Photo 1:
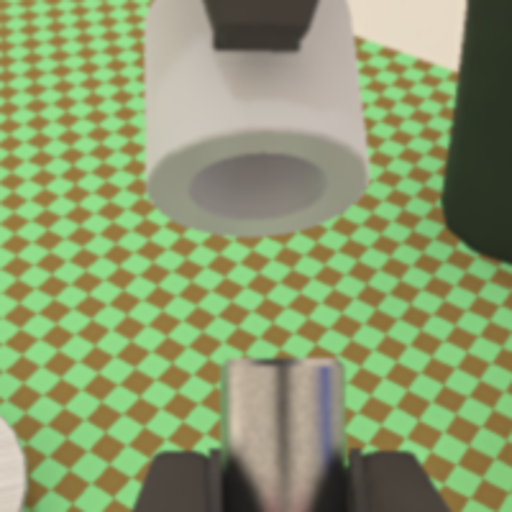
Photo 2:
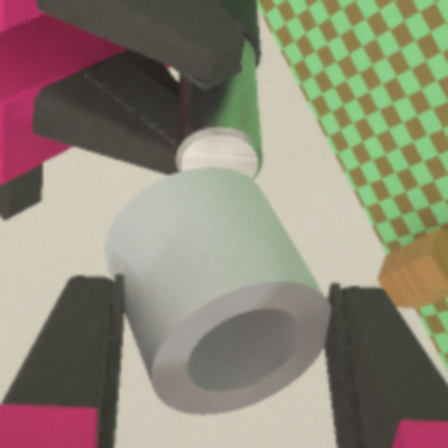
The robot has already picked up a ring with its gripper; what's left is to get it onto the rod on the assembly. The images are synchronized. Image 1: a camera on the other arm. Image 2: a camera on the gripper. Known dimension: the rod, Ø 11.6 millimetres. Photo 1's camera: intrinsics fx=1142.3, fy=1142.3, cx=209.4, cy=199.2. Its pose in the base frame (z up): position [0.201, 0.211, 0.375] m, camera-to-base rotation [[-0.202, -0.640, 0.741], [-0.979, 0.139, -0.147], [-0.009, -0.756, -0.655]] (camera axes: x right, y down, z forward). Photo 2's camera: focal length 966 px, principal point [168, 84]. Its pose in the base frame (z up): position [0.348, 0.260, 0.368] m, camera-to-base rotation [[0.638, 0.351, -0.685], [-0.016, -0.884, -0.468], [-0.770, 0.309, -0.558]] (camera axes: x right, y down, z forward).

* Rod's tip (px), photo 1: [282, 358]
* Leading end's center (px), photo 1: [258, 188]
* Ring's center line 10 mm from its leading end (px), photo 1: [252, 96]
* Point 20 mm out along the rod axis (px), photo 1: [280, 146]
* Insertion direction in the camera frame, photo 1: [0.00, 0.99, -0.15]
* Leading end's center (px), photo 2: [186, 232]
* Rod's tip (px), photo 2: [219, 164]
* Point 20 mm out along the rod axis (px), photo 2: [222, 279]
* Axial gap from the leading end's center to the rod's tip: 1.53 cm
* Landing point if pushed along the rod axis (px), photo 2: [187, 147]
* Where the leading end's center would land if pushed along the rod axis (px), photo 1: [259, 357]

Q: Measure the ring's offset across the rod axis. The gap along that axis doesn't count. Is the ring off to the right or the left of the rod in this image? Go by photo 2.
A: The left

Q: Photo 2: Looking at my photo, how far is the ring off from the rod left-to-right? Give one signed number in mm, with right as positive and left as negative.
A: -4.2 mm

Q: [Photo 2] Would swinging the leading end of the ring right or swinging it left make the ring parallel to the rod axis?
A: Right

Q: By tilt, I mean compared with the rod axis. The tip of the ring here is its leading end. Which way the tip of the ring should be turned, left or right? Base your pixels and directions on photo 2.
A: It should be turned to the right.

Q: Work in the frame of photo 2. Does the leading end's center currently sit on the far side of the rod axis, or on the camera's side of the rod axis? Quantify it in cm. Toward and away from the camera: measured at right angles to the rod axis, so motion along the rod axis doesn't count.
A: 0.29 cm to the camera's side

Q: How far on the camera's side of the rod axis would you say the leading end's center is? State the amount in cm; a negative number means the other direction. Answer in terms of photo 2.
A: 0.29

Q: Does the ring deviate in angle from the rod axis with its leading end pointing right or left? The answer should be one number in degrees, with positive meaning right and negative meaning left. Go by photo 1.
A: 3.2

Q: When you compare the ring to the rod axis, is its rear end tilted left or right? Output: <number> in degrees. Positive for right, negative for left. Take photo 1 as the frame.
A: -3.2
